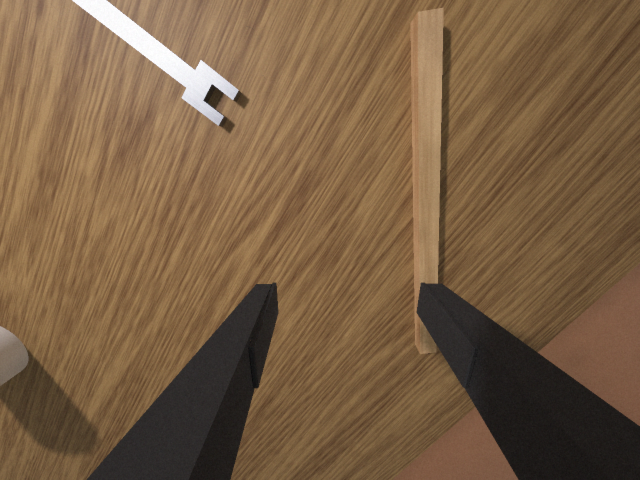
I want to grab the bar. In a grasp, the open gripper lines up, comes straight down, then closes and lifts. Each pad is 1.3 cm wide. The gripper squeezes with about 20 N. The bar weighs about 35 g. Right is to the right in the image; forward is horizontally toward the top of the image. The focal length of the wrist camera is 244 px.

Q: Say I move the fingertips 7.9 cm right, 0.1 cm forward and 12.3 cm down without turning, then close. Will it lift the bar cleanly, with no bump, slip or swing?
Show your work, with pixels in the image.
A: Open fingertips: (396, 216) and (457, 216)
Their height above the table: 0.5 cm
Way in: clear.
The fingers overlap it by 0.8 cm from their tips.
Width at the pads: 1.7 cm
Once gripped, the pads press on it about 5° from head-on.
Weight: about 35 g
Center of mass: (425, 217), 0.1 cm horizontally from the middle of where it's gripped
The pads can hold that.
Answer: Yes.
